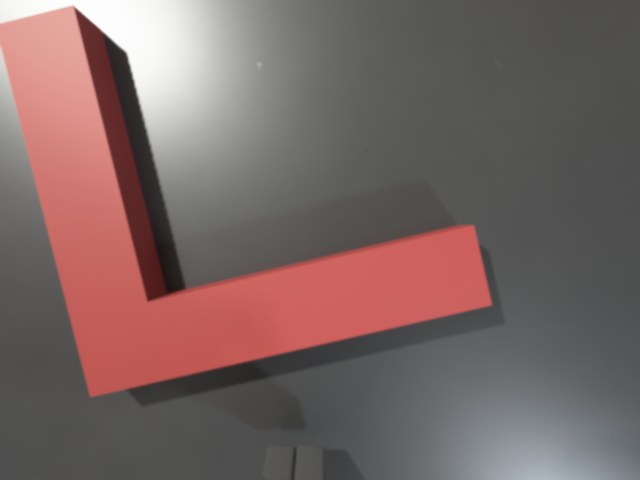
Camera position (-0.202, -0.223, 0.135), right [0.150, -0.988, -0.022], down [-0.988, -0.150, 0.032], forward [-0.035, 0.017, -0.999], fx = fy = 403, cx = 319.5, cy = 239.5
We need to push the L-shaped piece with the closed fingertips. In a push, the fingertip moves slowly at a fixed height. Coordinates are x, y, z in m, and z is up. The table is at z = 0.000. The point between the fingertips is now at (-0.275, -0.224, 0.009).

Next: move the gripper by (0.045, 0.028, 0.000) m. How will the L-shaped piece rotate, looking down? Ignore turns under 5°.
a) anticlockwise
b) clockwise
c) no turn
c
